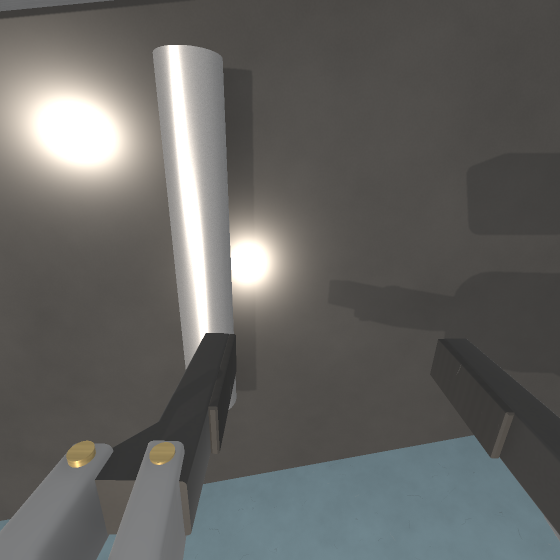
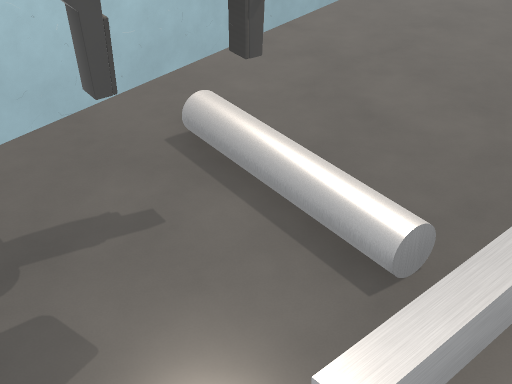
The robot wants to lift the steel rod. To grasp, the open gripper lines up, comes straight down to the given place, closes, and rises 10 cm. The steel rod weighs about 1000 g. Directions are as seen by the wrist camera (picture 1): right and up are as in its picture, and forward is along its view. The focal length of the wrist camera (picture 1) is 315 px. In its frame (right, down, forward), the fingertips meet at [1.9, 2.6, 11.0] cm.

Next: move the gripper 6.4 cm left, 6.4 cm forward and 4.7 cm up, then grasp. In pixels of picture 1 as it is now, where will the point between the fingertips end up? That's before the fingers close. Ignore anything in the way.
[199, 241]

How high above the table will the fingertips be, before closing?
0.9 cm

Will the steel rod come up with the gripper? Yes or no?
Yes

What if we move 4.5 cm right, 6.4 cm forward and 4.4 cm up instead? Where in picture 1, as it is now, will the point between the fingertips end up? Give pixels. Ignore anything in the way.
[396, 247]

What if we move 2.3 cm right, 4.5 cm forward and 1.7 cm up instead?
[366, 298]
